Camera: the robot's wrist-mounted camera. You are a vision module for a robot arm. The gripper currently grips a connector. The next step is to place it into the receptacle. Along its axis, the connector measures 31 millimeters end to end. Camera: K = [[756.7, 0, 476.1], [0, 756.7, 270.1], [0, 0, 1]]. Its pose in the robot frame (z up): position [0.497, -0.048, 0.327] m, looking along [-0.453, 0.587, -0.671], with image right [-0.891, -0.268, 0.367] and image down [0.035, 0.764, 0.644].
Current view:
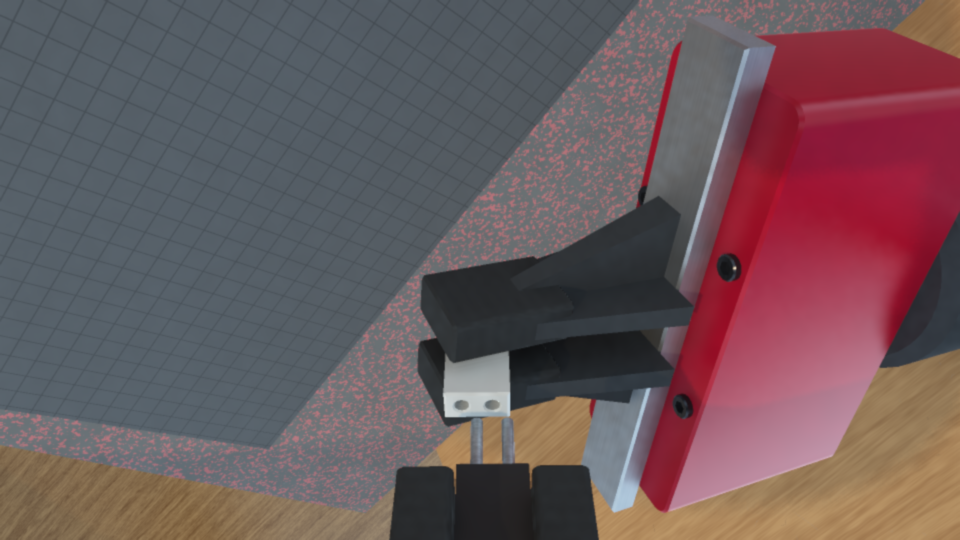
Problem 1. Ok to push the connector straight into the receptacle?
Not yet. Move the connector 2.5 mm left and 3.5 mm towards the camera. Then guide it straight in.
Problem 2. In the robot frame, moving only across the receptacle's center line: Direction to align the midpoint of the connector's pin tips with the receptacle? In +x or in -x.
+x
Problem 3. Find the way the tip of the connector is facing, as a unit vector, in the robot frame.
[-0.39, 0.00, -0.92]
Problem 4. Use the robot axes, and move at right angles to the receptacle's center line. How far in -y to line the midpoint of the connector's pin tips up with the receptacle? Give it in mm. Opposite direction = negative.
+2.7
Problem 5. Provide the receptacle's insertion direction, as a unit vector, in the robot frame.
[-0.39, 0.00, -0.92]
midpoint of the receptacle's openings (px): [477, 406]
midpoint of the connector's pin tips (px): [492, 421]
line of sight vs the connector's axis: 49°
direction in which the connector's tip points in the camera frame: [0.01, -0.61, 0.79]
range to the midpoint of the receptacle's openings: 12.6 cm
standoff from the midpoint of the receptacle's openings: 0.2 mm
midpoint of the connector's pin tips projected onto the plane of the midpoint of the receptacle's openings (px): [492, 420]
